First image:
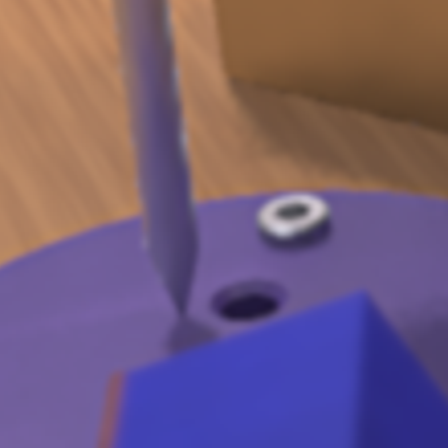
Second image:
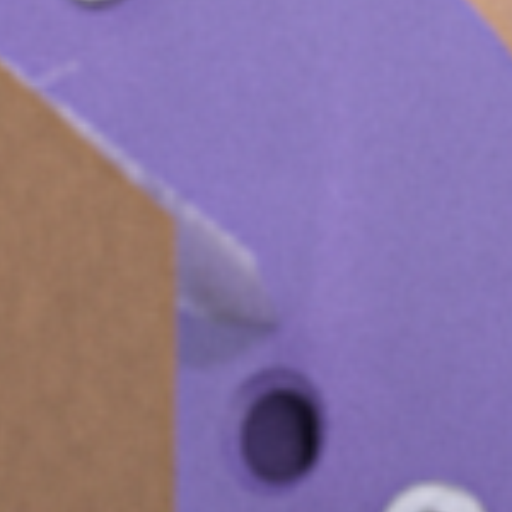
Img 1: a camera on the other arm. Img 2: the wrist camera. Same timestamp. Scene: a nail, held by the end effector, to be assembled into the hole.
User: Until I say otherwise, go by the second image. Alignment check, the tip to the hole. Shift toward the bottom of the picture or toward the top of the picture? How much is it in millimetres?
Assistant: 4.8 mm down
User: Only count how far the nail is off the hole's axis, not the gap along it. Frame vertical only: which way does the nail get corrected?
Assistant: Toward the bottom
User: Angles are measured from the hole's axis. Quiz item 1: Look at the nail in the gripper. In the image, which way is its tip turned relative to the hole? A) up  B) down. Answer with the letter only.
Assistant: A
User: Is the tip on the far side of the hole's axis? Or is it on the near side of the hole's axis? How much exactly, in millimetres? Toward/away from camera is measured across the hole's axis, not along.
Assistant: 3.7 mm to the far side
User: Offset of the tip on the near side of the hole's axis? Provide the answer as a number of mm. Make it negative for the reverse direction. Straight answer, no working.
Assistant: -3.7
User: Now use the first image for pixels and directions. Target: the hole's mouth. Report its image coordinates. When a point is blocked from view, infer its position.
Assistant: x=248, y=300
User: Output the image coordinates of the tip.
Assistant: x=182, y=314
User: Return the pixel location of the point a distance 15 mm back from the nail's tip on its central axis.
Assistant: x=162, y=167
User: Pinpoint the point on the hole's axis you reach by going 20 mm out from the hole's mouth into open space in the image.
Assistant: x=217, y=99
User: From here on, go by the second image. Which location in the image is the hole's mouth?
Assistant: x=273, y=430
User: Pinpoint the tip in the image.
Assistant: x=276, y=323
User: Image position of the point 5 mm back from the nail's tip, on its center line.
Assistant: x=238, y=295
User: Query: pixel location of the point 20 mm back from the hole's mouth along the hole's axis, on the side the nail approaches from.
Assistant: x=119, y=304
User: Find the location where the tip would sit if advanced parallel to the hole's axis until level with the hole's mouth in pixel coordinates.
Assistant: x=277, y=324
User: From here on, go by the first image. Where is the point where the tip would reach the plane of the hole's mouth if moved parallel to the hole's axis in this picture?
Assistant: x=182, y=315
